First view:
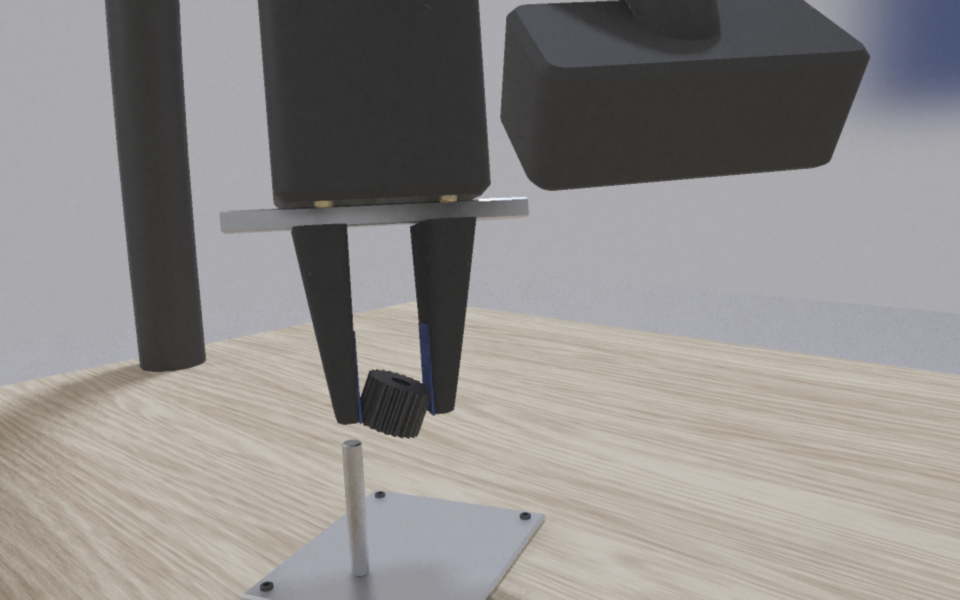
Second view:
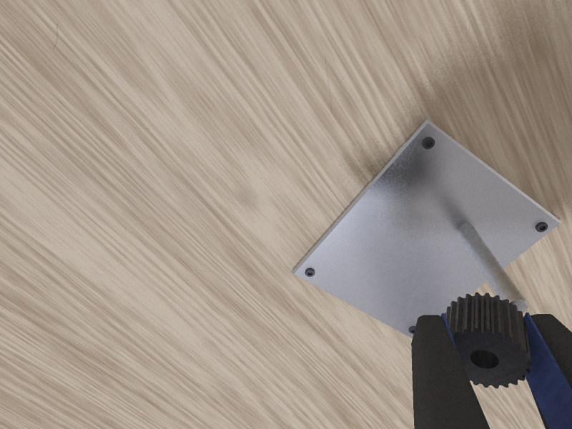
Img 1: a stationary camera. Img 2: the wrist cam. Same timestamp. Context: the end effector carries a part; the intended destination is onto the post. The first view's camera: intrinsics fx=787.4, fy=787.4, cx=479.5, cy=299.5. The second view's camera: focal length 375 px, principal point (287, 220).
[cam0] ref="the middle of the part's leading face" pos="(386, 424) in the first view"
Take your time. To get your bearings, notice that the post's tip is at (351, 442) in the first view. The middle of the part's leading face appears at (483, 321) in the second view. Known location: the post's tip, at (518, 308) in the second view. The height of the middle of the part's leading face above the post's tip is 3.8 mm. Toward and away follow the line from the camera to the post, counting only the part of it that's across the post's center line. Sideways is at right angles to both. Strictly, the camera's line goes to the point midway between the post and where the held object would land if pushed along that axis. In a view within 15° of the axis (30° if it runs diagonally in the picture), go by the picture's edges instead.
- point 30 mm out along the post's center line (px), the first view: (344, 342)
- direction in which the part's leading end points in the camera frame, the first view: [-0.33, 0.94, 0.10]
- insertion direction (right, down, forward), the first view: [0.04, 0.98, 0.18]
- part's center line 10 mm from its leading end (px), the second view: (484, 348)
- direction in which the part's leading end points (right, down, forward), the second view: [0.40, -0.47, 0.78]
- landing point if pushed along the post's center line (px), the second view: (478, 311)
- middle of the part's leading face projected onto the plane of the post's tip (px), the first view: (387, 436)

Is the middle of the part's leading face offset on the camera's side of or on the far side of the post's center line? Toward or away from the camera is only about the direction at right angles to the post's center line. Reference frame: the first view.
far side

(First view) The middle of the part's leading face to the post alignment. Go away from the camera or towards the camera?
towards

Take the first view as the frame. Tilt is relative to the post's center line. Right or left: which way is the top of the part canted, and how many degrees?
Right, 21 degrees

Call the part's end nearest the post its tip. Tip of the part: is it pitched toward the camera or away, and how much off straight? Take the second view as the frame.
Away, 13°

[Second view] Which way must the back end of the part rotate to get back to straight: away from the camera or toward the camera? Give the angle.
Away from the camera, 13°
